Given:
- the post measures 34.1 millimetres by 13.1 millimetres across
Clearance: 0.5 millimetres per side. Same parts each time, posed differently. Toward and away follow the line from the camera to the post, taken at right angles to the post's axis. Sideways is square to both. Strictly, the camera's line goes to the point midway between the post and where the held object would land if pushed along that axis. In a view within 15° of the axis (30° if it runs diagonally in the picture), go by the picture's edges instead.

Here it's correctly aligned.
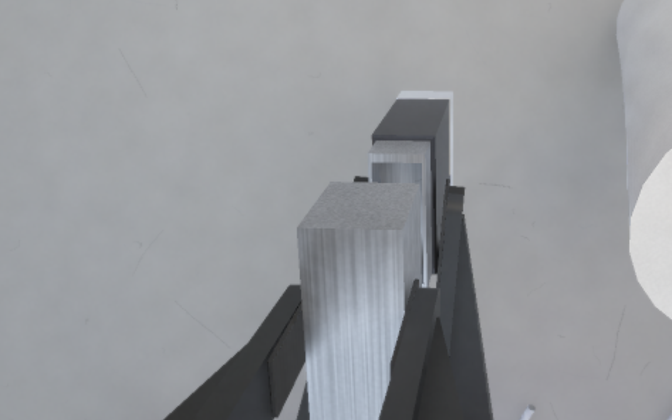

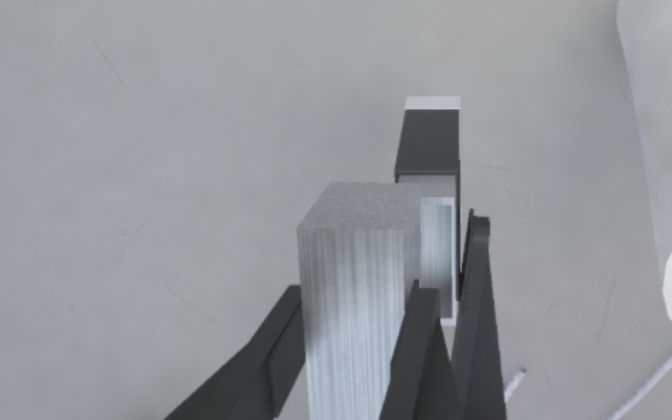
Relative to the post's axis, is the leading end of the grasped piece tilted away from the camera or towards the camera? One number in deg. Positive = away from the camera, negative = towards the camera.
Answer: 6
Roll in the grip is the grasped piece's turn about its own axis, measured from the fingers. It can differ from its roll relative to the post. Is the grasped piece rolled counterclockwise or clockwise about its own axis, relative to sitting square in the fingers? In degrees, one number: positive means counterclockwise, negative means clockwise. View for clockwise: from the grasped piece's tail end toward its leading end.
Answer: 0
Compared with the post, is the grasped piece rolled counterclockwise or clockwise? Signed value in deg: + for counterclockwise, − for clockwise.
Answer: 0
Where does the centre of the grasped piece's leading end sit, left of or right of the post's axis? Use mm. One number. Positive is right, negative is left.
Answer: -9.9

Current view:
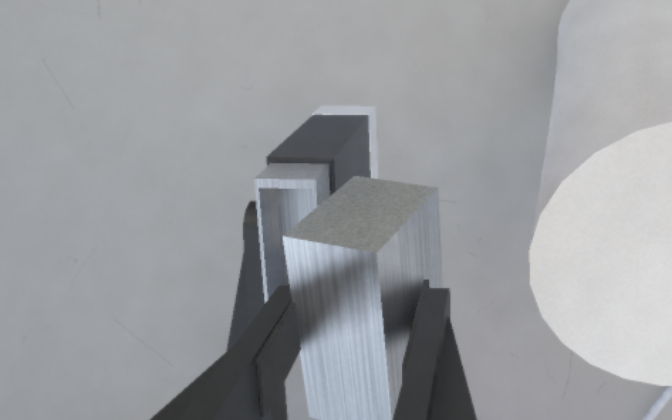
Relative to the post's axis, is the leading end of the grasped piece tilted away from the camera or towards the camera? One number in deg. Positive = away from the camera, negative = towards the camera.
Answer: -16
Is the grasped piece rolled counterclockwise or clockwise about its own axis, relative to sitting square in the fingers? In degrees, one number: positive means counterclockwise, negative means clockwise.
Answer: 1
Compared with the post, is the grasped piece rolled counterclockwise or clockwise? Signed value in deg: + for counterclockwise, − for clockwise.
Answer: 0
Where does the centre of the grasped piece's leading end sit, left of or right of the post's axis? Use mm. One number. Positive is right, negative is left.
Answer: 21.8

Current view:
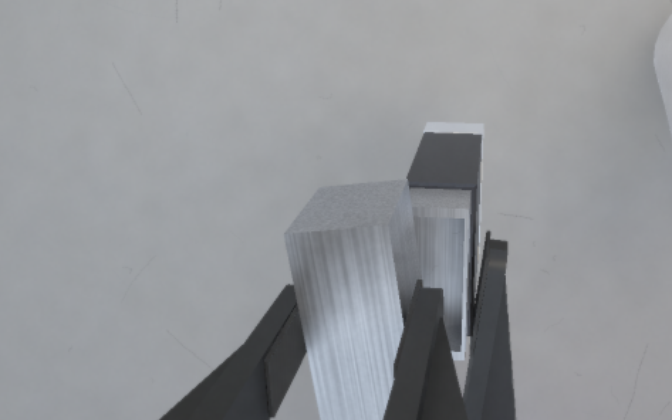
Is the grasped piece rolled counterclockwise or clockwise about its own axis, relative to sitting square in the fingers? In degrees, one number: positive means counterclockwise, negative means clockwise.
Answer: 7
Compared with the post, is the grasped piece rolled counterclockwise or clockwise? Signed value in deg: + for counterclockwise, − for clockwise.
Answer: 8
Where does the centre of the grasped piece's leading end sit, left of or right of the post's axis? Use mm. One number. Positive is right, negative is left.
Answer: -11.6
